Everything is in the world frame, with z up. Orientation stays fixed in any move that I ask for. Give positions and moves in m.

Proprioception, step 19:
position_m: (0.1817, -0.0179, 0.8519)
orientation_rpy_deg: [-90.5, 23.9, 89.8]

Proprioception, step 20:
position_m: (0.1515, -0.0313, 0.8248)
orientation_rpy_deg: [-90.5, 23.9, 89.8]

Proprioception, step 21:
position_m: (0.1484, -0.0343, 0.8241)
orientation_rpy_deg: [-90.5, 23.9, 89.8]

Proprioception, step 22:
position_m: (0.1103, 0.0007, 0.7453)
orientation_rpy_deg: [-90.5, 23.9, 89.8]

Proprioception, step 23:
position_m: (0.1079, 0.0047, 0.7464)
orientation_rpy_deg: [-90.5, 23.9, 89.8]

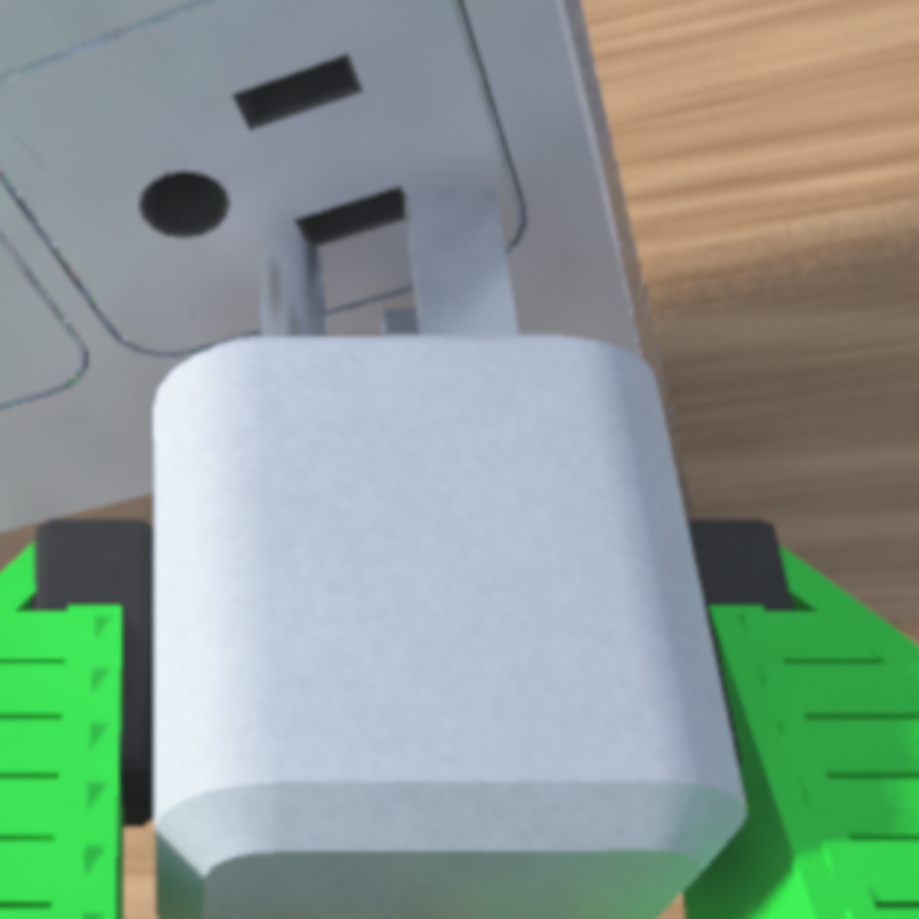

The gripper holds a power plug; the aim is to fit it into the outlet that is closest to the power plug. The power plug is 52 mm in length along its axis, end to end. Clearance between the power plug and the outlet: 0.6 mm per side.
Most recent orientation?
[-90.5, 23.9, 89.8]

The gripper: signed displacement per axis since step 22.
(-0.0024, 0.0040, 0.0011)

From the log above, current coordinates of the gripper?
(0.1079, 0.0047, 0.7464)
